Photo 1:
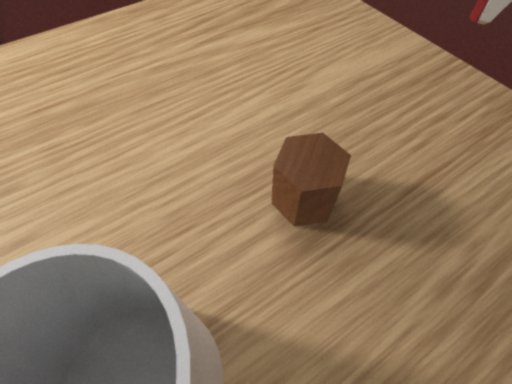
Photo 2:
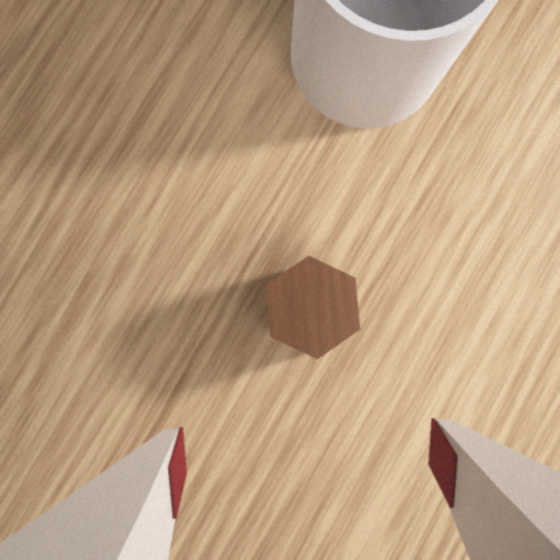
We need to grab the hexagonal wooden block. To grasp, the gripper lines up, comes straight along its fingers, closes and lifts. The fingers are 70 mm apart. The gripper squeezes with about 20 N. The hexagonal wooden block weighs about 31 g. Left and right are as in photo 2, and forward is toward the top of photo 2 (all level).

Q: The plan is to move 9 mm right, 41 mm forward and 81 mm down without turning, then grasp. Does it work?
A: Yes

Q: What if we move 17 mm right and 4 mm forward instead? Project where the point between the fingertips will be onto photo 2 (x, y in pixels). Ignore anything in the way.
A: (367, 432)

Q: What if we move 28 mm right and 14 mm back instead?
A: (407, 495)

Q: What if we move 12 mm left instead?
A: (264, 446)

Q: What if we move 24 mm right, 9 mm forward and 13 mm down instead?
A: (382, 407)

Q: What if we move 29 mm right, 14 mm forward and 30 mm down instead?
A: (383, 382)

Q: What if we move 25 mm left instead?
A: (218, 446)
